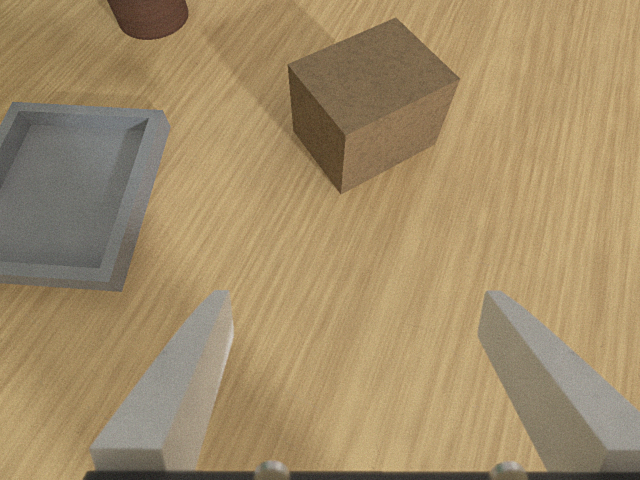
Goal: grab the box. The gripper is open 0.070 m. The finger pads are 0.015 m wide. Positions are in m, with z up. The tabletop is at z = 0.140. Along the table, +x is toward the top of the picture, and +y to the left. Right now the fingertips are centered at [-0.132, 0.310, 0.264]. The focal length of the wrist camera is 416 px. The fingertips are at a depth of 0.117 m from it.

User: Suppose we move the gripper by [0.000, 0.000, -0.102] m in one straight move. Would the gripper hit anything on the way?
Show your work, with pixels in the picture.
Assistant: Path of the gripper's tip: [356, 312] to [340, 369]
Height above the table: 0.124 m to 0.023 m
Nothing is in the way.
Answer: No.
